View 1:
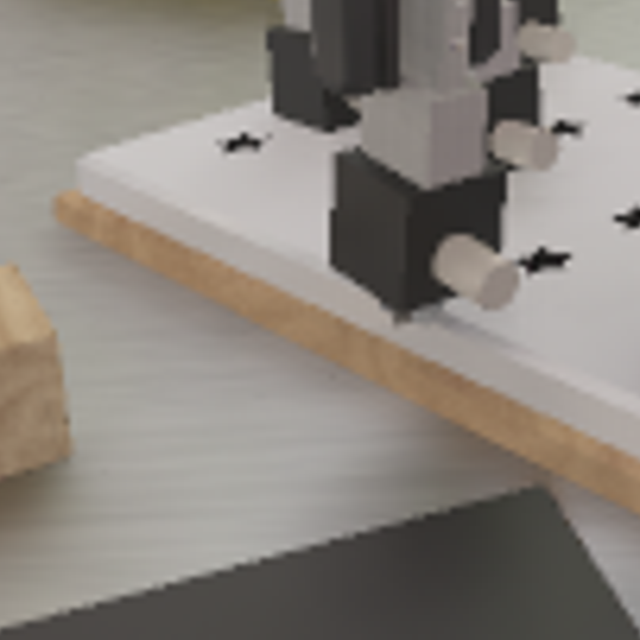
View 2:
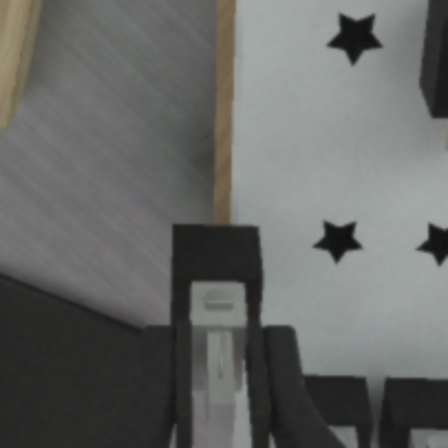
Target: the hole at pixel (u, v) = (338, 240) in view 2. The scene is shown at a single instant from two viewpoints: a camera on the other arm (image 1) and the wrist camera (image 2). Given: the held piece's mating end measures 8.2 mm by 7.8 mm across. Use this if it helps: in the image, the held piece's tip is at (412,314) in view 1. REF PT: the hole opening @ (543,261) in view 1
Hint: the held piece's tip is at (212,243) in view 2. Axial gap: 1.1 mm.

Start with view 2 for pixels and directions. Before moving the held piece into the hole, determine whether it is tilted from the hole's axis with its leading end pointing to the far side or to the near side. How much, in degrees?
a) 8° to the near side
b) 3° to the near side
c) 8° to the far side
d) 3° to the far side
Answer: a
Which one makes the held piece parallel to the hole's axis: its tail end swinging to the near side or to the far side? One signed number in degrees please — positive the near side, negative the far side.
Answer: 8
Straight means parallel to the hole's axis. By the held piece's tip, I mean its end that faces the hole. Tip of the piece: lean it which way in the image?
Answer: Right
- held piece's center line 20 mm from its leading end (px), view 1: (420,174)
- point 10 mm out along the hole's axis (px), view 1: (539,194)
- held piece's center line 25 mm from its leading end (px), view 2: (216,327)
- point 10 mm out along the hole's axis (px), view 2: (342,266)
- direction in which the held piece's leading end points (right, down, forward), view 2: [0.00, -0.63, 0.78]
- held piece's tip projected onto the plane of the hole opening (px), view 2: (213,240)
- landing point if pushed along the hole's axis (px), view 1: (412,321)
